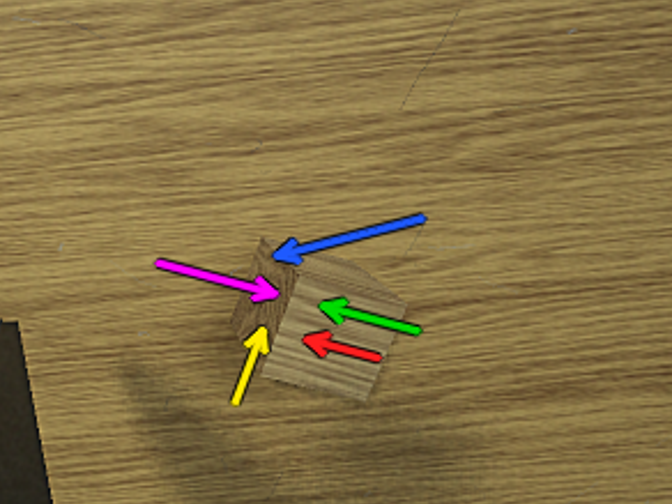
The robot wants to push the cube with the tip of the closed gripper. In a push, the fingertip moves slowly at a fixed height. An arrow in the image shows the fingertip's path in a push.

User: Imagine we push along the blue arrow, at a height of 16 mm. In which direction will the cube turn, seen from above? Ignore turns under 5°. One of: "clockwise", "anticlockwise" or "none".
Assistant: anticlockwise
